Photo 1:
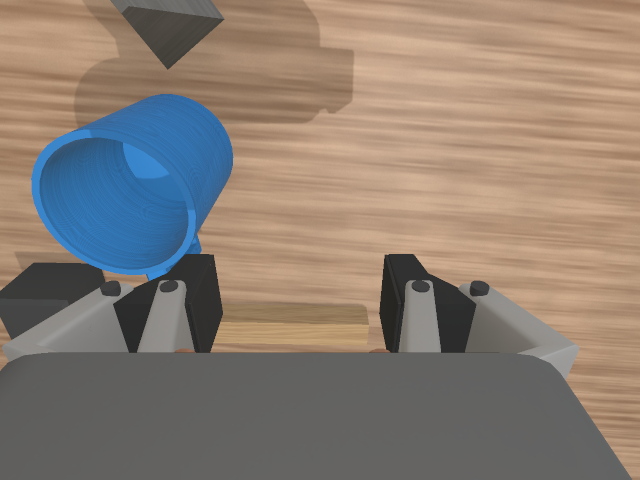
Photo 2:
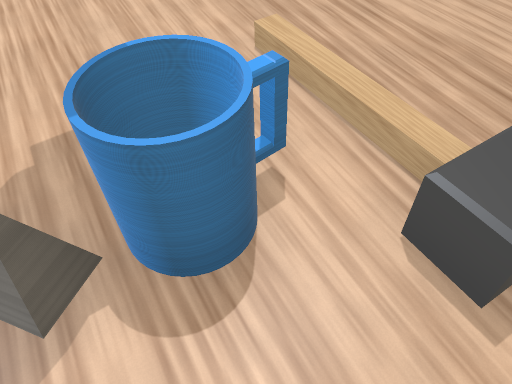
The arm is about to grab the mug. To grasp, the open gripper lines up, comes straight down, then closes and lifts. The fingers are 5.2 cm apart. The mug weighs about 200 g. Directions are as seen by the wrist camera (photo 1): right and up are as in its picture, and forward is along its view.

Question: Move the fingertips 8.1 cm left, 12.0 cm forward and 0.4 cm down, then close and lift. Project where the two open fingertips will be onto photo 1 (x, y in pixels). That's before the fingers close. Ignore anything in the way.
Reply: [138, 269] and [221, 269]

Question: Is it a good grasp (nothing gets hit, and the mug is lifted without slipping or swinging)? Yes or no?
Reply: Yes
